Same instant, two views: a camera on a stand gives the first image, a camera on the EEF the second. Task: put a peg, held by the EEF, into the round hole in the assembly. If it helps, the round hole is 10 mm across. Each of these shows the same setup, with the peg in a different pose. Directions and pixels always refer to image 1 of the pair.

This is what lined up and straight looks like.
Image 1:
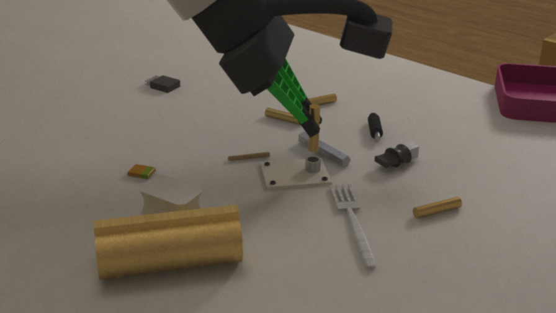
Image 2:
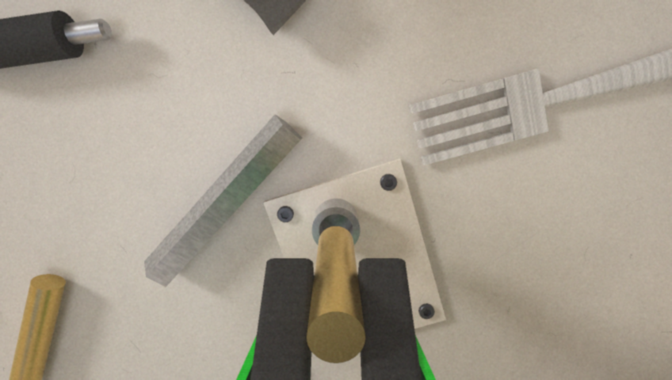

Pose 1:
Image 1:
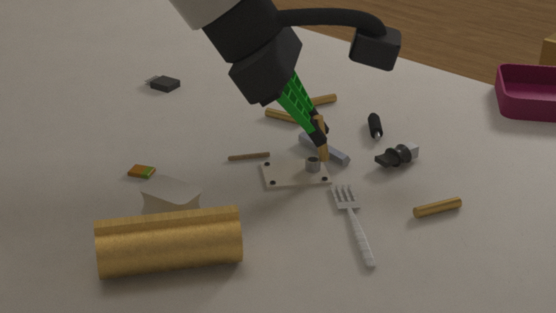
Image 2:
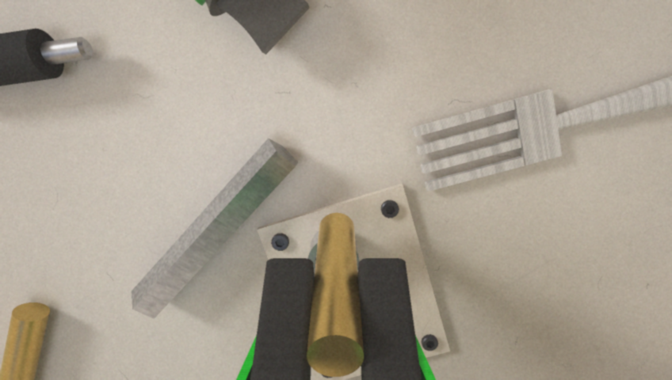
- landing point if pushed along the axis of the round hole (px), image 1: (324, 160)
